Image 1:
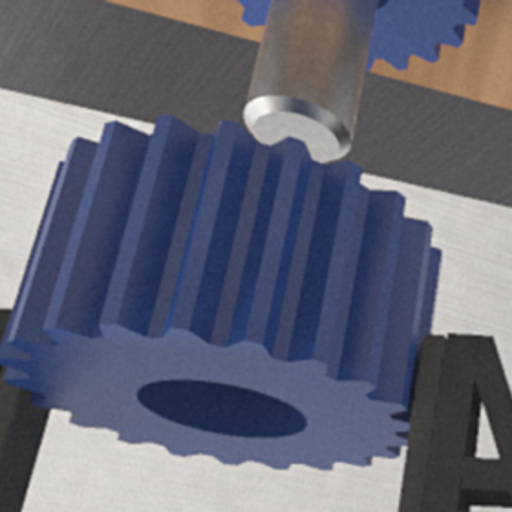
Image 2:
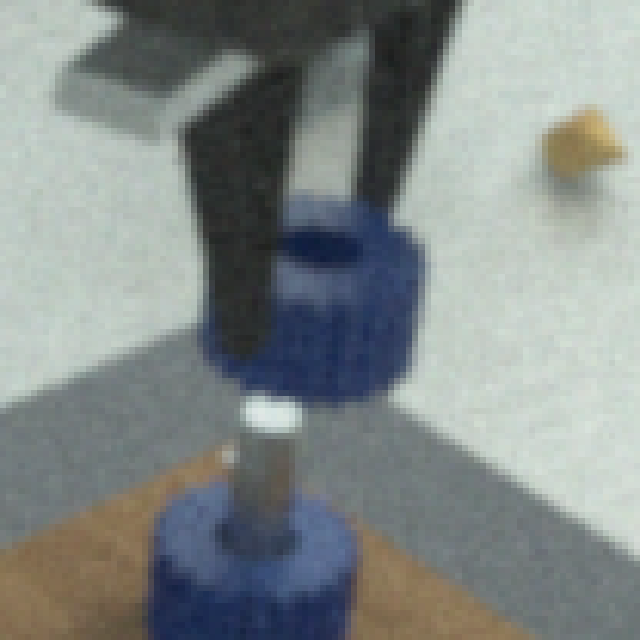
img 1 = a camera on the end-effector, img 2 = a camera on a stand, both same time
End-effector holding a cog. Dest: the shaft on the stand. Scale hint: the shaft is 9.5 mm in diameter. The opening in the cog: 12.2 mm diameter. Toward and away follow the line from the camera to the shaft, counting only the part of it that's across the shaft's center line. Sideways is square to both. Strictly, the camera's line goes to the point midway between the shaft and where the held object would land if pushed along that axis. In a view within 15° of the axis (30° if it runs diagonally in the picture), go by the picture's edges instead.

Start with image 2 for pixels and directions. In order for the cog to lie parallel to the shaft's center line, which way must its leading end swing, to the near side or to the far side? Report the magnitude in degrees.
0.0 degrees
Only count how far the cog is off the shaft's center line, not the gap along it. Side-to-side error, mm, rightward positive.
3 mm
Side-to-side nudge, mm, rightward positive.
-3 mm
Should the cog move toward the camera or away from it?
away
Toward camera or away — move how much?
2 mm away from the camera.
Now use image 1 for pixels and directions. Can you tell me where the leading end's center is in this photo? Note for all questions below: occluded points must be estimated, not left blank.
(264, 231)
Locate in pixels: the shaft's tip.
(297, 138)
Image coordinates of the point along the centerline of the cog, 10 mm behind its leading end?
(241, 336)
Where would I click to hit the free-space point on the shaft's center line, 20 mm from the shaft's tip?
(256, 327)
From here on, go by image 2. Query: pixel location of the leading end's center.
(305, 349)
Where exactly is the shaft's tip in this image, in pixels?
(271, 414)
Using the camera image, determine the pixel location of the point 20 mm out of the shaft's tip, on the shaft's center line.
(286, 293)
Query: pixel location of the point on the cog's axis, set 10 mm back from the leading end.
(313, 288)
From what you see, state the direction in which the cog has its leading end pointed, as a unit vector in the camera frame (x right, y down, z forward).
[-0.06, 0.85, 0.53]
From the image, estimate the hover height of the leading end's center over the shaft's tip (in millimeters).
13 mm
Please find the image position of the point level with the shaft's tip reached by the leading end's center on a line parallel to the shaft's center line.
(295, 426)
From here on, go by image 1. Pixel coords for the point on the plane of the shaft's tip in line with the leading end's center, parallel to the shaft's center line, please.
(290, 109)
